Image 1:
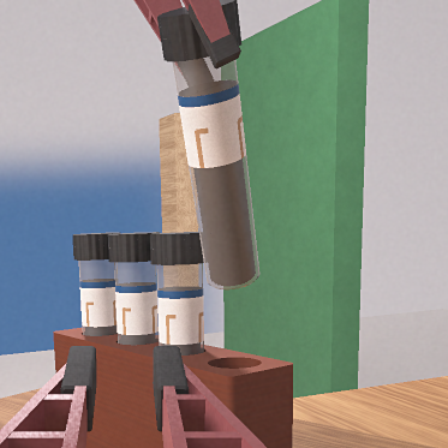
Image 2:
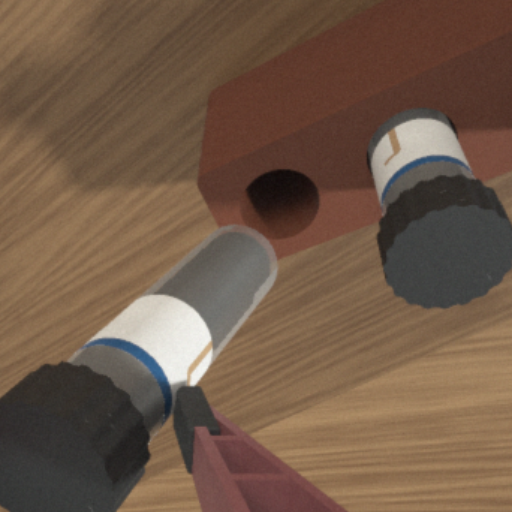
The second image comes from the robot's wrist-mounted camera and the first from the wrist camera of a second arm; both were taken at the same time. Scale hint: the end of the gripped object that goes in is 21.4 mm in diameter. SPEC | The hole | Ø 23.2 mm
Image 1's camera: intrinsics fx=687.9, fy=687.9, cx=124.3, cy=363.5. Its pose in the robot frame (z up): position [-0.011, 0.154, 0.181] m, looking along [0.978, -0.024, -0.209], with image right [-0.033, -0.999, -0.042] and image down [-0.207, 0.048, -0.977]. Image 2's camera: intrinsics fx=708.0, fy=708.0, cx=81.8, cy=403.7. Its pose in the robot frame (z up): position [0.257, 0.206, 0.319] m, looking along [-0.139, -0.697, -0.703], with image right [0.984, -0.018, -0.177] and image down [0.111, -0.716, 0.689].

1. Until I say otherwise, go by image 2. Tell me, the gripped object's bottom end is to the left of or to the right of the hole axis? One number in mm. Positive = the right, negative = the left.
-11.2
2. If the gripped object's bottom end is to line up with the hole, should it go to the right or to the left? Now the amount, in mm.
11.2 mm right
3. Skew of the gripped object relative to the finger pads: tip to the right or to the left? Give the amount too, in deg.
29° right
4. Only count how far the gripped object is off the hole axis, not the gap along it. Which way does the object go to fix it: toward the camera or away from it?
Away from the camera, 4.1 mm.
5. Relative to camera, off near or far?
Near
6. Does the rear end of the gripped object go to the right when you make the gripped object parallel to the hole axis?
yes
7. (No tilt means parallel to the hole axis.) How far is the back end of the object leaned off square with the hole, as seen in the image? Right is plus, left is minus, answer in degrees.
-17°
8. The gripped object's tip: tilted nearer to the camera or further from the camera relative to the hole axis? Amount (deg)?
13° further
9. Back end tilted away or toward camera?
toward
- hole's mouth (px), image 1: [234, 362]
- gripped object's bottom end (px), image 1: [233, 278]
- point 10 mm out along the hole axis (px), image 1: [234, 339]
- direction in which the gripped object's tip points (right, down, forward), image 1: [0.20, 0.84, 0.51]
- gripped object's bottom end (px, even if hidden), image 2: [238, 263]
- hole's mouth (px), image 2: [279, 205]
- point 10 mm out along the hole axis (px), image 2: [280, 222]
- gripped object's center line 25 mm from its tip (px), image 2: [204, 299]
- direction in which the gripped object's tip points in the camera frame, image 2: [0.48, -0.48, 0.73]
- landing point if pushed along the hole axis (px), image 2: [241, 195]
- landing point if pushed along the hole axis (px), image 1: [234, 368]
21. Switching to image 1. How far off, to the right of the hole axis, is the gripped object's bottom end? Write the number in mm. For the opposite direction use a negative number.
-0.2
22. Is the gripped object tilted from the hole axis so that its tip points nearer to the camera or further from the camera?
further
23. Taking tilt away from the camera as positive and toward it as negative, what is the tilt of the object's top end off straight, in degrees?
-20°
